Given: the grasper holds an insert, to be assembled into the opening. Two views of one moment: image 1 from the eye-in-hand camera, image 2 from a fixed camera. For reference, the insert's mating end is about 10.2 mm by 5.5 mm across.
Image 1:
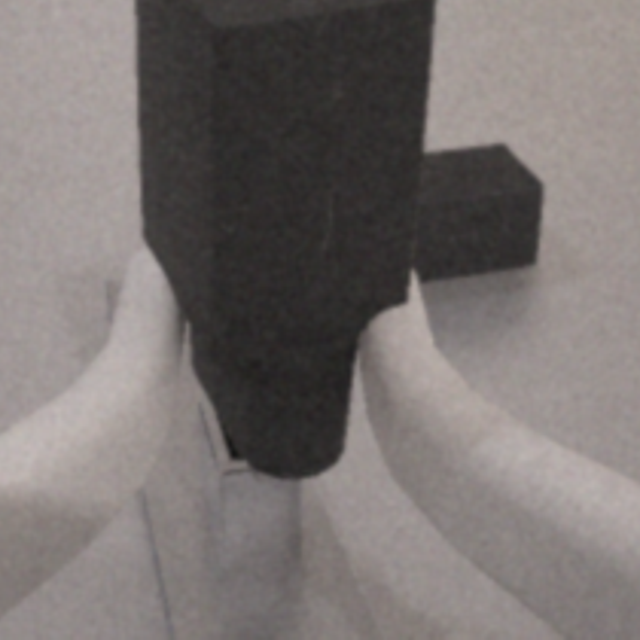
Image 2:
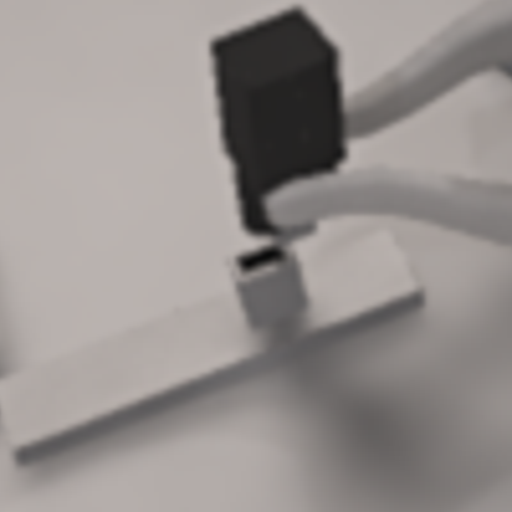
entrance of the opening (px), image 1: (248, 429)
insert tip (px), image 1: (263, 448)
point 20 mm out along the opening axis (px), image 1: (247, 294)
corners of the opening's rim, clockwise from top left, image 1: (212, 405), (265, 399), (287, 455), (230, 462)
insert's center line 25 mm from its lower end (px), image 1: (267, 278)
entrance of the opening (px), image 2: (261, 257)
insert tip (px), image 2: (293, 233)
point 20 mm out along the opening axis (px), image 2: (244, 199)
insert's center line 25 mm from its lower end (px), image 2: (285, 155)
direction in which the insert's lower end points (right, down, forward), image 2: [-0.06, 0.76, 0.65]
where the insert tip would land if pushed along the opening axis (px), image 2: (296, 244)
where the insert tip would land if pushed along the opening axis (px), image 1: (263, 474)
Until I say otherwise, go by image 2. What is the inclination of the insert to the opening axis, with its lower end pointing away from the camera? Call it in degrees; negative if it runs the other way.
0
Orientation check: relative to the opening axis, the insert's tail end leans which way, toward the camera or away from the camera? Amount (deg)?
0°
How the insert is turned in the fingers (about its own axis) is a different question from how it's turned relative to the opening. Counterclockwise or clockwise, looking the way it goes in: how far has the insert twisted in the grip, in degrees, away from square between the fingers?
counterclockwise, 23 degrees
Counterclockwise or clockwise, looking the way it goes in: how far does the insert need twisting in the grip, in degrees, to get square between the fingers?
clockwise, 23 degrees
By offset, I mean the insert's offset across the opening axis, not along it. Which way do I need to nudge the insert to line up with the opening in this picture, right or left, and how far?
Left, 8.4 mm
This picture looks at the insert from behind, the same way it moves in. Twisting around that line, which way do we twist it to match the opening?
Clockwise.
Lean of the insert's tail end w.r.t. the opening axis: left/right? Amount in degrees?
right, 7°
